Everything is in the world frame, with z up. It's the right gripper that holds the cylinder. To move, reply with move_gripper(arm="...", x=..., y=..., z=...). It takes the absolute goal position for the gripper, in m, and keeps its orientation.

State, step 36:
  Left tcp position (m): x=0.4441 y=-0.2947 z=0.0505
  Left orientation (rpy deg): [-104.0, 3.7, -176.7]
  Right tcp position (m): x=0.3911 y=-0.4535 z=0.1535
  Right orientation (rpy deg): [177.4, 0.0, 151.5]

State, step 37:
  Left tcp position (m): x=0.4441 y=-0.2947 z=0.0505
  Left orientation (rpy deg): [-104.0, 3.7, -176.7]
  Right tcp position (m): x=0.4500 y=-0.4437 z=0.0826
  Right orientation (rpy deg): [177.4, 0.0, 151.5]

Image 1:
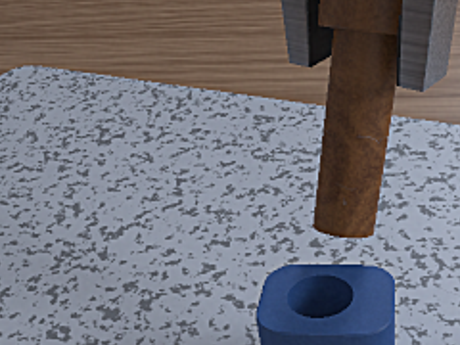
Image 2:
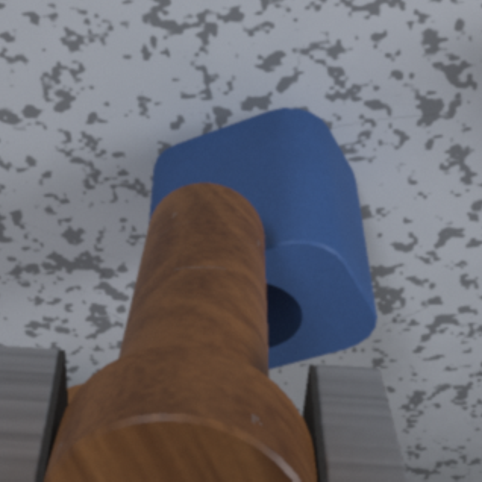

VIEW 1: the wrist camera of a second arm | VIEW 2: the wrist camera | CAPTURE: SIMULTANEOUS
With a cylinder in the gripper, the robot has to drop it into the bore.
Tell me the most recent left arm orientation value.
[-104.0, 3.7, -176.7]
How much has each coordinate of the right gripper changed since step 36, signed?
x=0.0589 y=0.0098 z=-0.0709
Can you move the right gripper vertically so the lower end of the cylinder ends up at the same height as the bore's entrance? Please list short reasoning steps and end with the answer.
Now at x=0.4500 y=-0.4437 z=0.0826
Move by x=0.0000 y=0.0000 z=-0.0047
x: 0.4500 + 0.0000 = 0.4500
y: -0.4437 + 0.0000 = -0.4437
z: 0.0826 - 0.0047 = 0.0779
So: move_gripper(arm="right", x=0.4500, y=-0.4437, z=0.0779)
